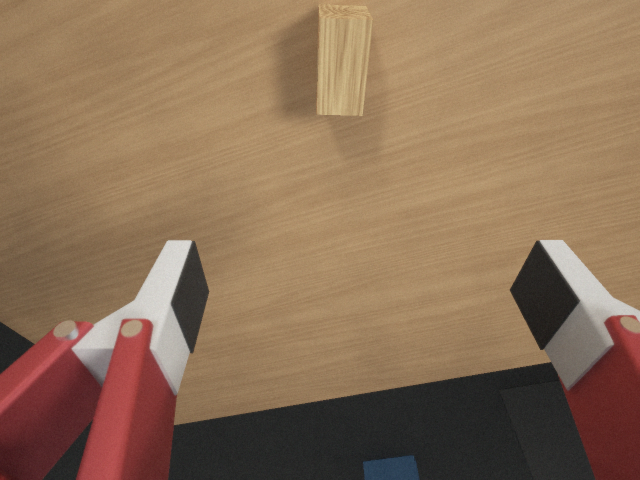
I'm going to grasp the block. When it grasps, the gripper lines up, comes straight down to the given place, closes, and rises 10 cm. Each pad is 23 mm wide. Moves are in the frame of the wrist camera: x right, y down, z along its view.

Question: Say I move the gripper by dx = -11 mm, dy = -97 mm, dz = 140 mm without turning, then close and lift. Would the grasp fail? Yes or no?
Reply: Yes

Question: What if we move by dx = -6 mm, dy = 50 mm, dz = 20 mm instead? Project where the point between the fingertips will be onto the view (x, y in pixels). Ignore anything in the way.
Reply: (341, 395)

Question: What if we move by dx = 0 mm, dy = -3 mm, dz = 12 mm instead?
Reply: (359, 256)

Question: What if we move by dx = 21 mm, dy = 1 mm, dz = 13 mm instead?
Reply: (416, 266)

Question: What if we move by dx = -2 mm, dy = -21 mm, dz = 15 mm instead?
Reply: (353, 207)

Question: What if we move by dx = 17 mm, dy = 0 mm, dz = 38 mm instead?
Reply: (393, 260)

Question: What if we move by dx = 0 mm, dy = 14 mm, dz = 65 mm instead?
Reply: (348, 286)

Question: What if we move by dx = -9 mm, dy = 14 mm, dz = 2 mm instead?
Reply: (336, 307)

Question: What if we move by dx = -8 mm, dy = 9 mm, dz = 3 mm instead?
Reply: (340, 293)
